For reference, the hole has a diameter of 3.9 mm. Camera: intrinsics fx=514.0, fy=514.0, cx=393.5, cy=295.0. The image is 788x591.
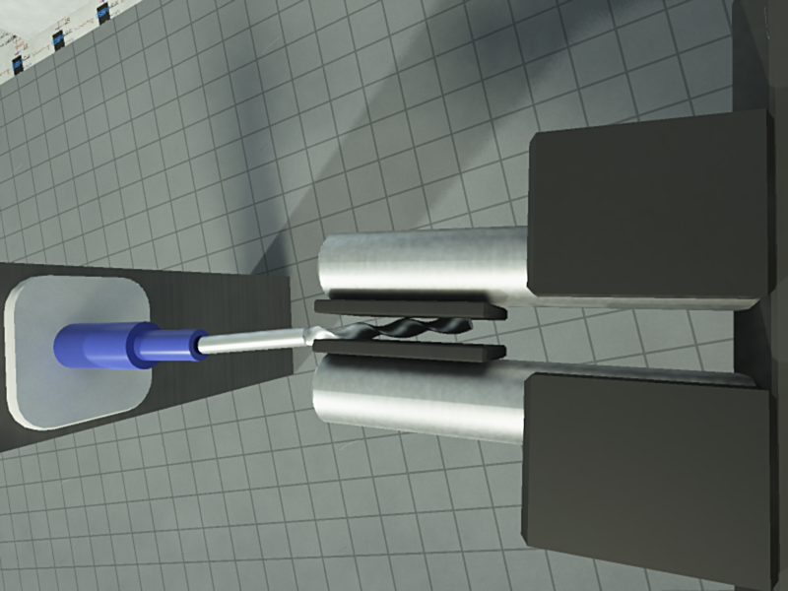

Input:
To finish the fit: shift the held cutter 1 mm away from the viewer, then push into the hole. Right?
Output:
No. Tilt the held cutter's tail end 3.5° toward the bottom of the picture, pivoting on its leading end. Then make that move, and guide it straight in.
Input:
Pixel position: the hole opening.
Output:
[200, 344]
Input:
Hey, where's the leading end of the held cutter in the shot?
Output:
[203, 345]
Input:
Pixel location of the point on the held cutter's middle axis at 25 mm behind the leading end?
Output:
[307, 336]
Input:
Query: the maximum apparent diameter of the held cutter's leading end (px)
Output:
17
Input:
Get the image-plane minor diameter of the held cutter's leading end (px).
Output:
12
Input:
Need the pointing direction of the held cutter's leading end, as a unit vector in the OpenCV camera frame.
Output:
[-0.92, 0.10, 0.37]
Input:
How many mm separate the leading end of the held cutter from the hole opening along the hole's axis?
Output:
1 mm
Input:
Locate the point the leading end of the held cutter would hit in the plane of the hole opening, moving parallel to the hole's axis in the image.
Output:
[198, 345]
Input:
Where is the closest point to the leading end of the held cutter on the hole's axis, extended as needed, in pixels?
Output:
[205, 344]
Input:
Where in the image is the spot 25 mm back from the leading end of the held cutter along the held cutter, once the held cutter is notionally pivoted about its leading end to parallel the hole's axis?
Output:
[307, 344]
